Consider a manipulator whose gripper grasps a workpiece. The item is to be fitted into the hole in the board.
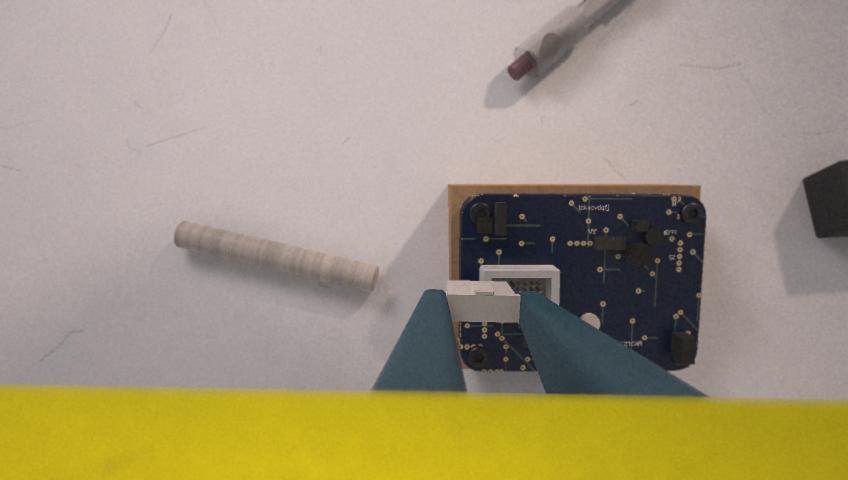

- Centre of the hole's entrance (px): (521, 290)
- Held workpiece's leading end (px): (475, 291)
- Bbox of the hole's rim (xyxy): [490, 277, 551, 302]
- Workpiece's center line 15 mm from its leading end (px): (482, 306)
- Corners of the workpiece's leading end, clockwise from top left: (446, 280), (506, 281), (504, 303), (445, 302)
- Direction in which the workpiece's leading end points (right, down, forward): [-0.03, -0.15, 0.99]
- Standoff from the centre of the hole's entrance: 3 mm
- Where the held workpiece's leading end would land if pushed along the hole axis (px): (474, 289)
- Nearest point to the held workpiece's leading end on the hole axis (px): (523, 292)

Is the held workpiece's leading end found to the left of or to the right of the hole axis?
Left

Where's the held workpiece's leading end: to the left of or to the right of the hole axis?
Left

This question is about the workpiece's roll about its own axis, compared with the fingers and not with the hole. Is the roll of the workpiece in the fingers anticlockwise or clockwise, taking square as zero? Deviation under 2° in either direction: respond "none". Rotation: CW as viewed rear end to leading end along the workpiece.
none

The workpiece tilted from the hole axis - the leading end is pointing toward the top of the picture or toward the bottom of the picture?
Up

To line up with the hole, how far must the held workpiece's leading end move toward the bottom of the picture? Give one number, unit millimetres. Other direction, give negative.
0

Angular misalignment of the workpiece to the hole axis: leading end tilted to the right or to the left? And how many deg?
Left, 1°

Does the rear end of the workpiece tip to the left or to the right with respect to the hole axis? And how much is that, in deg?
Right, 1°
